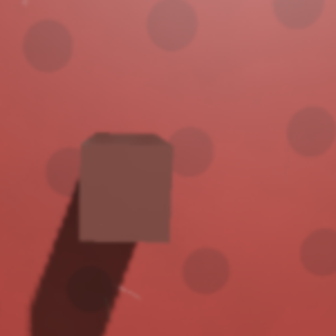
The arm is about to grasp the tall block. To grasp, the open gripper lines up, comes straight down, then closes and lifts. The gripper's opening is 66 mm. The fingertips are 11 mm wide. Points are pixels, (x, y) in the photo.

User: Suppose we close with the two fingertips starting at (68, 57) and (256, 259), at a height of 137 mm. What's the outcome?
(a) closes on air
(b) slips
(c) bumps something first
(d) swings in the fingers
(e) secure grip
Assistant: a
